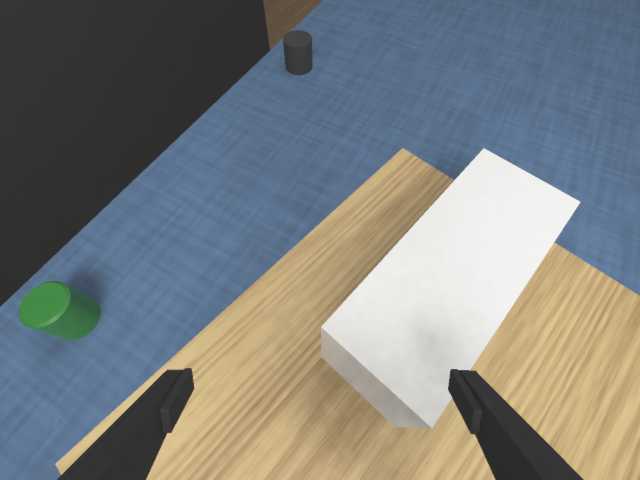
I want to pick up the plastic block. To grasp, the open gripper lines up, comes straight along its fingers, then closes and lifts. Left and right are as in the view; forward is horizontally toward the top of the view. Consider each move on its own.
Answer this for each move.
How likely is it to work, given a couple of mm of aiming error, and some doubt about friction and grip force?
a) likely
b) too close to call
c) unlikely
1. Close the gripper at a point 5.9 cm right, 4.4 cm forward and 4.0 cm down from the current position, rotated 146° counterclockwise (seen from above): a
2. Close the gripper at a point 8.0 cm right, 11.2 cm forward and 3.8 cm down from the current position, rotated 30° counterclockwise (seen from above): c
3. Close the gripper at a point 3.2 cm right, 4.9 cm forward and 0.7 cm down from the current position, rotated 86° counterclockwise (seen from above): c
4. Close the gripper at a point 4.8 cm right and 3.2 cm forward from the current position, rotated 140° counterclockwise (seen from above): c
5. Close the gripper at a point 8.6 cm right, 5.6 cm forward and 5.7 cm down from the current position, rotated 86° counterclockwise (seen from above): c
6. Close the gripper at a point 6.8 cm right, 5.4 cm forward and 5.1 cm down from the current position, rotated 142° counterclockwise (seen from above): a
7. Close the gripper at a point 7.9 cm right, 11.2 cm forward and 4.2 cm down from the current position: c
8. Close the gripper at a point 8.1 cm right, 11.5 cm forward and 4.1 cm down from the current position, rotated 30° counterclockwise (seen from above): c
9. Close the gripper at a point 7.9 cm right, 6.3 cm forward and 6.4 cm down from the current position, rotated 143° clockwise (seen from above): c
